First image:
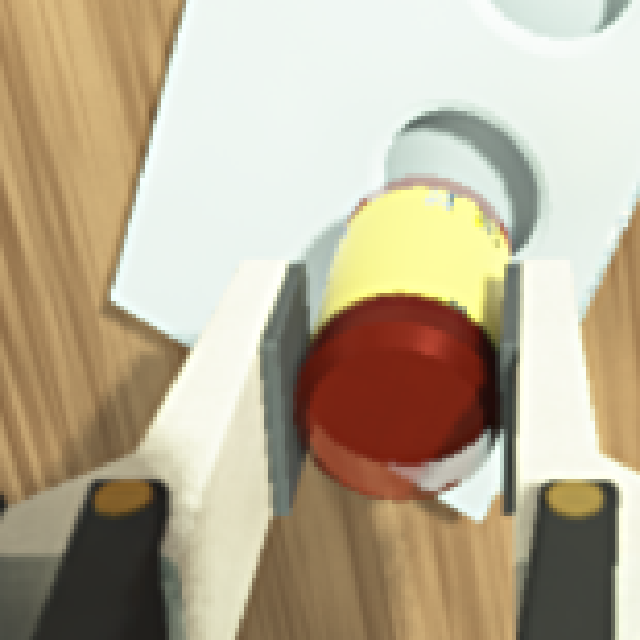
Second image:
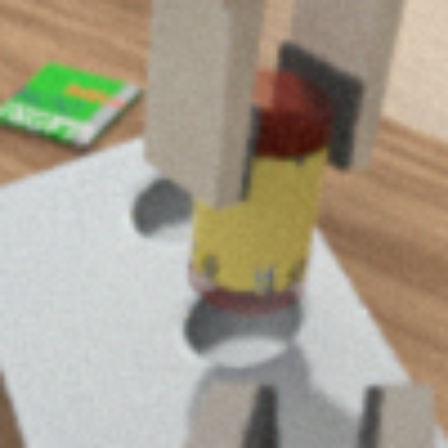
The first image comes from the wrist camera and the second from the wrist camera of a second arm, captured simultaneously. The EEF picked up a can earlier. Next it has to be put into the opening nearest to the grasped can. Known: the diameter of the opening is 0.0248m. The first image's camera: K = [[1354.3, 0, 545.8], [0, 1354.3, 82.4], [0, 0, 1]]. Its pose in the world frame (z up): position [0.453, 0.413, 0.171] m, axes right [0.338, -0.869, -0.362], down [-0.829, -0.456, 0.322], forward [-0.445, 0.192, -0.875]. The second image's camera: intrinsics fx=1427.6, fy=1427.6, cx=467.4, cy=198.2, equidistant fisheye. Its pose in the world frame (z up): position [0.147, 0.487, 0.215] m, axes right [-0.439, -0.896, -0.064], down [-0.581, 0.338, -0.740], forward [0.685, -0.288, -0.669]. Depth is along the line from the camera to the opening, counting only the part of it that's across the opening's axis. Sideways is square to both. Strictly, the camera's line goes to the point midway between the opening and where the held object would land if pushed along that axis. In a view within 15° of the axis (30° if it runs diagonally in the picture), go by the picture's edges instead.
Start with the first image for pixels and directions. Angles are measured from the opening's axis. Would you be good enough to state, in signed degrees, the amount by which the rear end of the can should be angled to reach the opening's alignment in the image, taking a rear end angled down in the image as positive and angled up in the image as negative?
-16°

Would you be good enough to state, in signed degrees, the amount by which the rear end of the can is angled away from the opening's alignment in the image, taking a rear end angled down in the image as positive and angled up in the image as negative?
+16°

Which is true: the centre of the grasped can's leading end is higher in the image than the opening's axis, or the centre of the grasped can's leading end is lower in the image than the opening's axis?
Lower

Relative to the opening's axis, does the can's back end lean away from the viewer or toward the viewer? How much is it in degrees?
Toward, 15 deg

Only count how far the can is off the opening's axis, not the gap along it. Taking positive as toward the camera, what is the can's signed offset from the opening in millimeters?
-2.5 mm

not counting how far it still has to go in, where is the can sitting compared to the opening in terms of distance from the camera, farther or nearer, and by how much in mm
farther, 2.5 mm
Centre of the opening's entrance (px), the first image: [457, 192]
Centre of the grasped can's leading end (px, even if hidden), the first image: [426, 245]
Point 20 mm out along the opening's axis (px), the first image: [393, 252]
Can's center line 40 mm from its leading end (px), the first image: [397, 411]
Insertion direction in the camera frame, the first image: [0.36, -0.32, 0.87]
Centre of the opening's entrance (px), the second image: [242, 317]
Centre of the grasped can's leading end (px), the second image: [245, 288]
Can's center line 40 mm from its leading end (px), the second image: [270, 101]
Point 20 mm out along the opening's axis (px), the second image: [224, 246]
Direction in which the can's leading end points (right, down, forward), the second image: [-0.19, 0.88, 0.43]
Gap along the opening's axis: 10.6 mm
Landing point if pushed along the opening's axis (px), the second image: [254, 325]
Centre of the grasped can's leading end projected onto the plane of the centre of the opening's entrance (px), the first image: [458, 214]

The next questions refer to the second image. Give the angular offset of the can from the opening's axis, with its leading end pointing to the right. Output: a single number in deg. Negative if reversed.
-18

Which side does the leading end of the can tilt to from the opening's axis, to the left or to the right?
Left
